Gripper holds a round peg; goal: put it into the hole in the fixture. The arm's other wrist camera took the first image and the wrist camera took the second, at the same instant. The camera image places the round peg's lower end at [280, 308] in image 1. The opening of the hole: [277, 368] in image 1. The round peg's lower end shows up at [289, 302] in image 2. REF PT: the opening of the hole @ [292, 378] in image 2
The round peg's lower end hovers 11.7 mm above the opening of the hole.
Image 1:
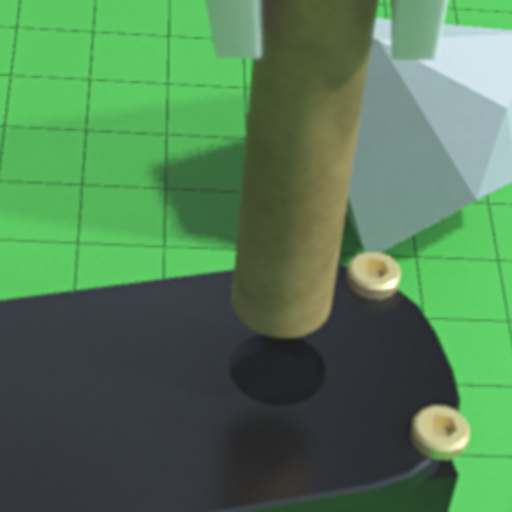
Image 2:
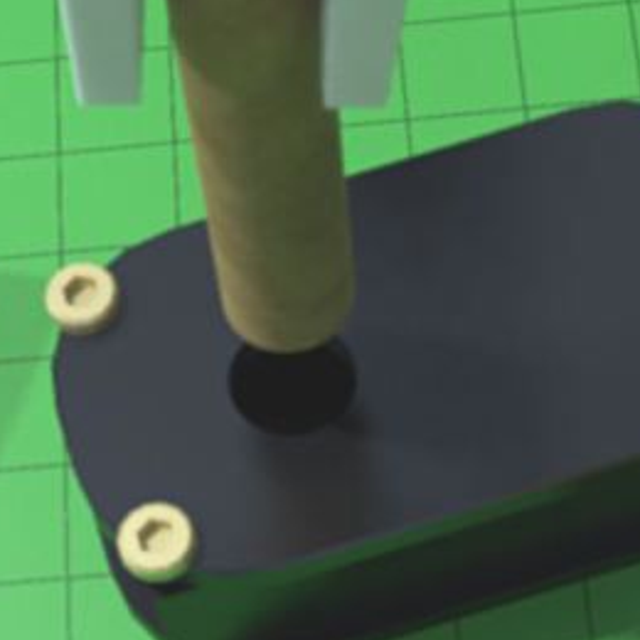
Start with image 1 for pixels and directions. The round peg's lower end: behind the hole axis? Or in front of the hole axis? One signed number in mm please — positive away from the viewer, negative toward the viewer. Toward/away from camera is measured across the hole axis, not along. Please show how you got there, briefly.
Image 1: bottom at [280, 308], hole at [277, 368]
Image 2: bottom at [289, 302], hole at [292, 378]
Let g be the gap along the axis, d the offset away from image 1's camera, and s the offset to the right in image 1
s ≈ -0.5 mm
In image 1 it looks 6.9 mm out along the axis: 0.66 g + 0.75 d = 6.9
In image 2 it looks 6.6 mm out along the axis: 0.49 g - 0.86 d + 0.16 s = 6.6
Solving: g = 11.7 mm, d = -1.1 mm
Answer: -1.1
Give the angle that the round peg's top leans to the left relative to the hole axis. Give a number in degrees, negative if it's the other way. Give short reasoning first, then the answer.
Bottom at [280, 308]
30 mm back along its center line: [305, 106]
If it were straight, that would be at [305, 106]
The difference has a component of 0.0 px to the right
At about 9.86 px/mm, that's 0.0 / 9.86 = 0.0 mm
Its top leans asin(0.0 / 30) = 0° that way
Answer: 0
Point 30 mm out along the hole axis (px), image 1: [300, 185]
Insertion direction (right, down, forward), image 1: [-0.11, 0.64, 0.76]
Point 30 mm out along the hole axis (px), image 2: [265, 195]
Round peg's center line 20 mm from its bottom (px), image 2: [271, 171]
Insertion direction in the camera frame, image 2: [0.09, 0.39, 0.91]
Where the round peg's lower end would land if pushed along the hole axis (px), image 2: [298, 367]
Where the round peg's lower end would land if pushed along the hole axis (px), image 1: [272, 374]
